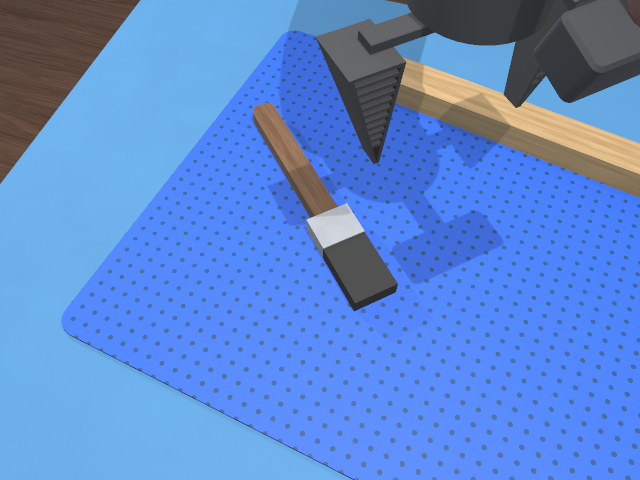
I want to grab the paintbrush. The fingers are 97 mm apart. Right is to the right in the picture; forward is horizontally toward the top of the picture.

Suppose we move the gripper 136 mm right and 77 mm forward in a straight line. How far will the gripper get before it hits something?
All the way
